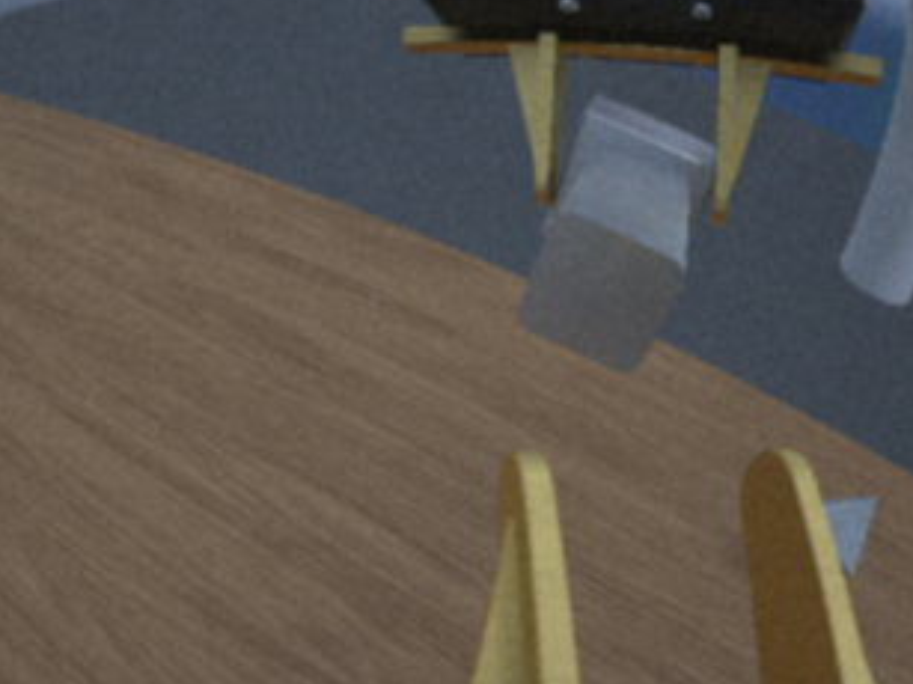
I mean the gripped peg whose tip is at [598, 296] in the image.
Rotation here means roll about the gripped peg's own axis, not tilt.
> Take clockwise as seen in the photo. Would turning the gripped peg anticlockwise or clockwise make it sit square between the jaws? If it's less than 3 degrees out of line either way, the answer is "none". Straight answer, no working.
anticlockwise
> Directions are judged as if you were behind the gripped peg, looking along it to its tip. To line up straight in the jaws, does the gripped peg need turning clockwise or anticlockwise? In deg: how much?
19 degrees clockwise
